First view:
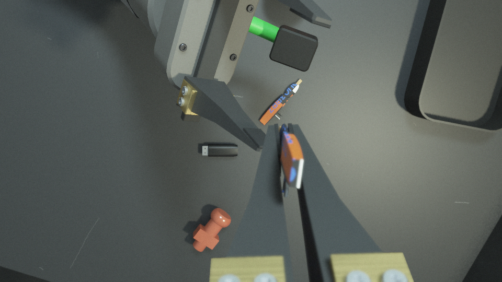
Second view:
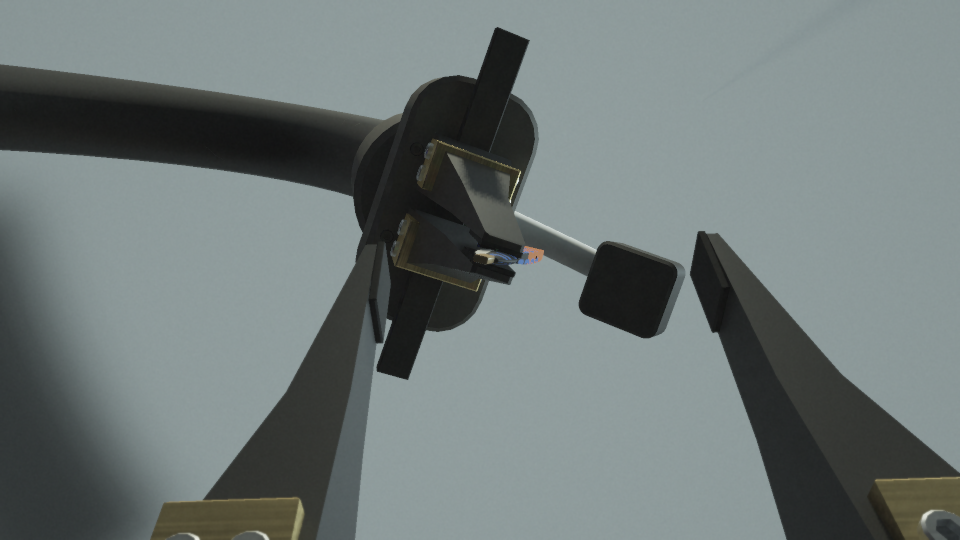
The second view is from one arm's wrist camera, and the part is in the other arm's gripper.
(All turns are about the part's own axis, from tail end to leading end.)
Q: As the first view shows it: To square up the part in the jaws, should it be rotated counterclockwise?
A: yes
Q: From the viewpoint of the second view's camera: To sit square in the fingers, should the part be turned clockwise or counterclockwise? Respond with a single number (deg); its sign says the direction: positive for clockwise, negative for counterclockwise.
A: 8
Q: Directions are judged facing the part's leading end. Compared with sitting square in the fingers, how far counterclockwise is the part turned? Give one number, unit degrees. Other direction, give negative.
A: 8
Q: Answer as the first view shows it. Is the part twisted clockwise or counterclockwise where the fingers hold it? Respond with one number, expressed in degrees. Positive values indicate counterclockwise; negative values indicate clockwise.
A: -8
